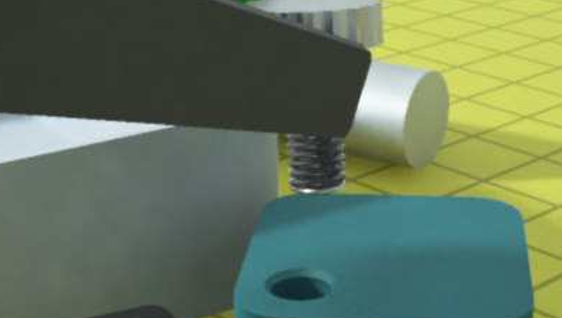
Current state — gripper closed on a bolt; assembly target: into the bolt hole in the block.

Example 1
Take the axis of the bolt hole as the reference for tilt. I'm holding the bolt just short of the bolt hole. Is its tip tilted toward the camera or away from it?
Toward the camera.
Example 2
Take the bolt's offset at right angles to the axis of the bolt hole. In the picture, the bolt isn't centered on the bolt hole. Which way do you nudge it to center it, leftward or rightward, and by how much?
Leftward, 3.4 mm
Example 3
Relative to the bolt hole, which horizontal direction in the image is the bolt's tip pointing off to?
Right
